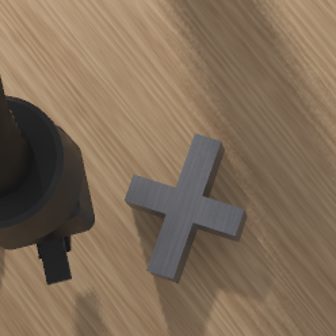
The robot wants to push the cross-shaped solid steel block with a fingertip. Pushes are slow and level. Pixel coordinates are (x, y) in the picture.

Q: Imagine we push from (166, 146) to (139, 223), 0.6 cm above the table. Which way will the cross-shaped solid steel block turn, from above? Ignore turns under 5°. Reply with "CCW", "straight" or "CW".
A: CCW

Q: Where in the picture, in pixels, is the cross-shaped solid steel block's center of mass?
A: (186, 208)
